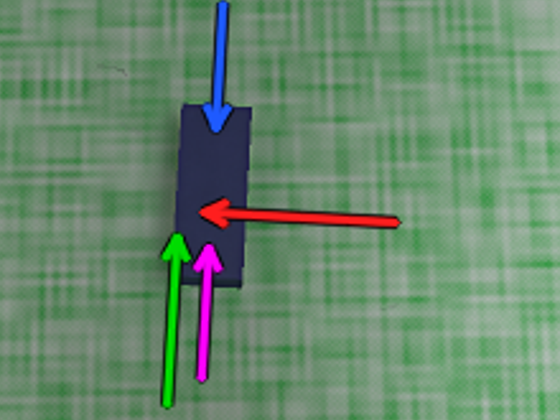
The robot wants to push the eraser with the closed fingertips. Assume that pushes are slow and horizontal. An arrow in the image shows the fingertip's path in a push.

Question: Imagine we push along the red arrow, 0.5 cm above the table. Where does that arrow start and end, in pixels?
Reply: From (395, 222) to (204, 212)

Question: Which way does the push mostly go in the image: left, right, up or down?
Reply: left

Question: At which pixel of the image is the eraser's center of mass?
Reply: (212, 196)

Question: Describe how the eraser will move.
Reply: It slides, and turns clockwise by about 40° (seen from above).
